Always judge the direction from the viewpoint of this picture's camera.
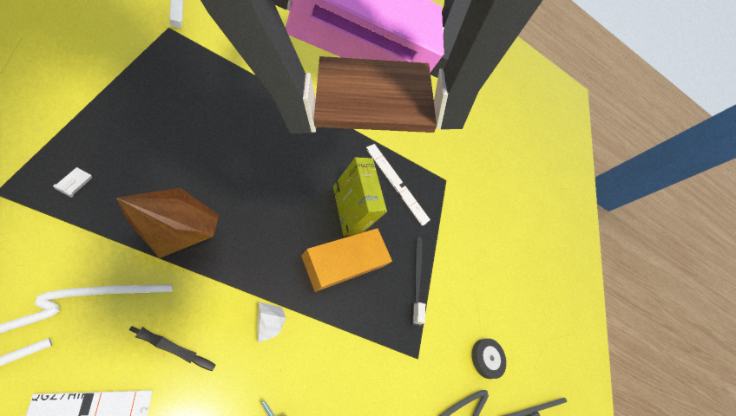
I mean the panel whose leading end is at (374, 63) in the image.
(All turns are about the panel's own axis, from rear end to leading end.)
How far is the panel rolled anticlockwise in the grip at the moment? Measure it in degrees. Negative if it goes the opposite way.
-6
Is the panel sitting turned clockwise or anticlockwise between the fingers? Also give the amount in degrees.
6° clockwise
